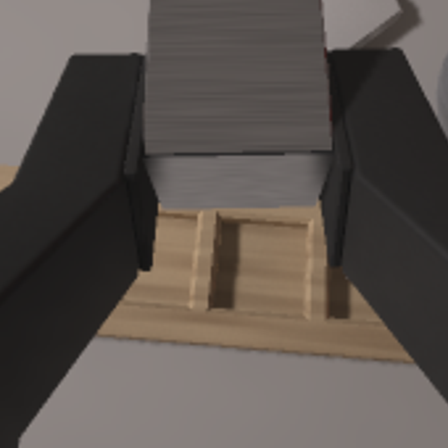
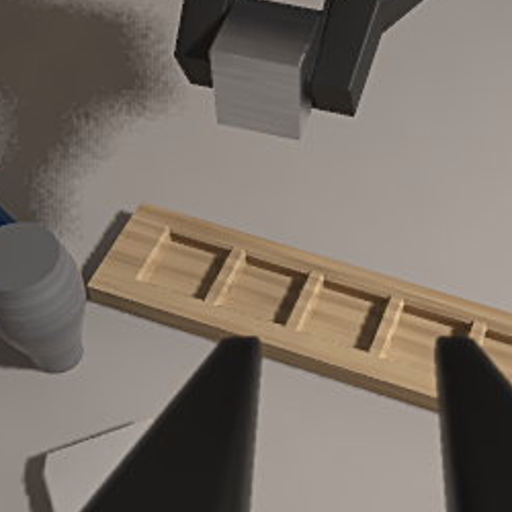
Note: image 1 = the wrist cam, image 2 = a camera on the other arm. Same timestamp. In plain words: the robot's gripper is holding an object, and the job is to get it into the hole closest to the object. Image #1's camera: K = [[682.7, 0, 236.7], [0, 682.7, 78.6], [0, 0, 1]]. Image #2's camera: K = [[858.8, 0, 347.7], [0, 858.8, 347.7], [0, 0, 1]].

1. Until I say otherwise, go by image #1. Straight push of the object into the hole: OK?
Not yet. Turn the object 6° clockwise, as seen from its top. Move the object 5.9 mm right and 2.9 mm toward the bottom of the picture. Then slide it straight in.
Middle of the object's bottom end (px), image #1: (237, 137)
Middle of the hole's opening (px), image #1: (261, 264)
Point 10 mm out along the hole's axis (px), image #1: (262, 256)
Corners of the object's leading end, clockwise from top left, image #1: (166, 73), (305, 70), (315, 207), (162, 210)
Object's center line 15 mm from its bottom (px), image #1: (237, 96)
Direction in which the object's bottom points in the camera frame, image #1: [0.00, 0.43, 0.90]
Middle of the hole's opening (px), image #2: (263, 287)
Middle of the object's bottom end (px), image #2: (270, 104)
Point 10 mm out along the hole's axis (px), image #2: (262, 269)
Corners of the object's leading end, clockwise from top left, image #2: (242, 70), (320, 85), (299, 141), (217, 124)
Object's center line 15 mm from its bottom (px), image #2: (268, 57)
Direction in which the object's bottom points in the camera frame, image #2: [-0.05, 0.54, 0.84]
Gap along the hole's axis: 84.5 mm
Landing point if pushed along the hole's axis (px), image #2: (277, 297)
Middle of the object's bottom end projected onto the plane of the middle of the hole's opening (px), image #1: (239, 252)
